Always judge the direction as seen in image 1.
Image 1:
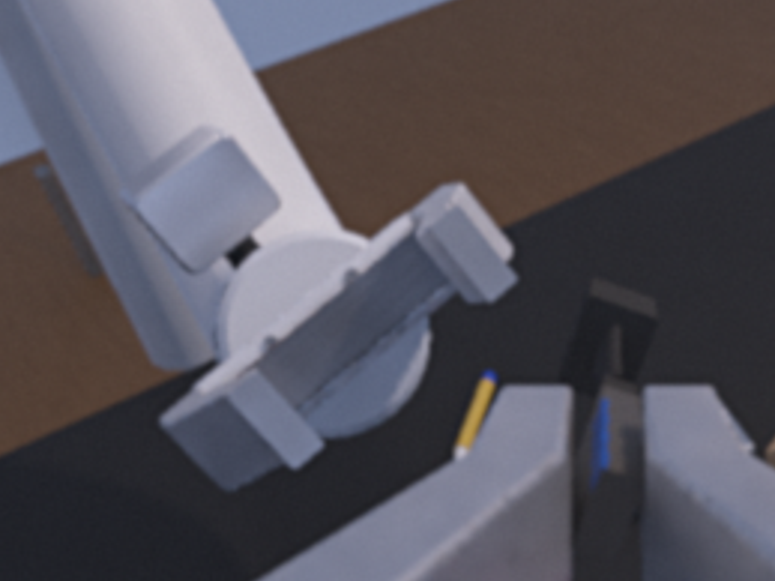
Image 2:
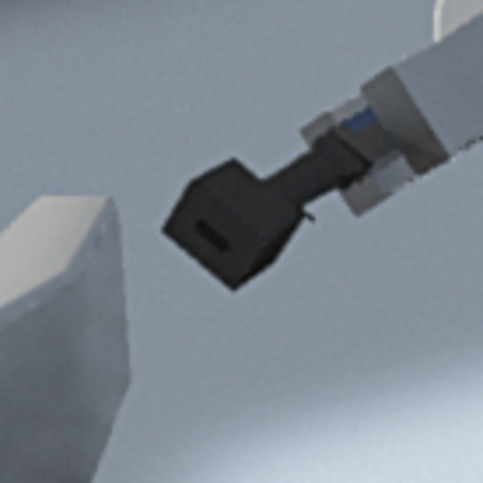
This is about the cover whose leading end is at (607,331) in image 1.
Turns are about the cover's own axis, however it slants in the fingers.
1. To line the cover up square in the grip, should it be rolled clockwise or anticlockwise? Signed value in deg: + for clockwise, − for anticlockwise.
-19.7

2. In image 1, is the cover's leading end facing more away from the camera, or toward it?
away
